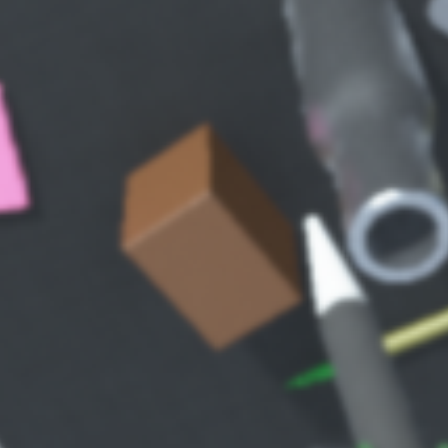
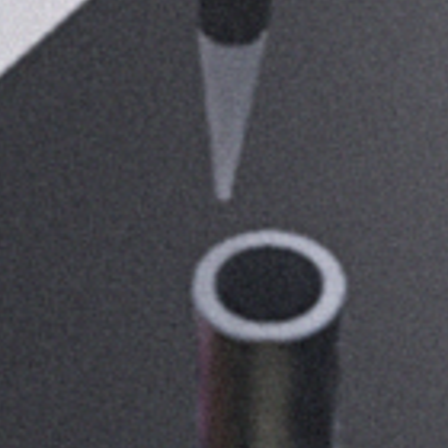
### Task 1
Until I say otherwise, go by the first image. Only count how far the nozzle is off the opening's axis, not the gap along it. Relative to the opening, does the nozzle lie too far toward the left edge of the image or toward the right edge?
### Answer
It lies too far toward the left edge.

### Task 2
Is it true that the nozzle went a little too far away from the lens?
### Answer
No

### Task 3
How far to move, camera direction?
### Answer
8.8 mm away from the camera.

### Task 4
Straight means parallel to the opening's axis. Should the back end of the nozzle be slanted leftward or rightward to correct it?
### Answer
It should be slanted leftward.

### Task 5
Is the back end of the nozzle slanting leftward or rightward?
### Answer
It slants rightward.

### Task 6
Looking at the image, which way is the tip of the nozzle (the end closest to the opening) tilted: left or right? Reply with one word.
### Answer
left
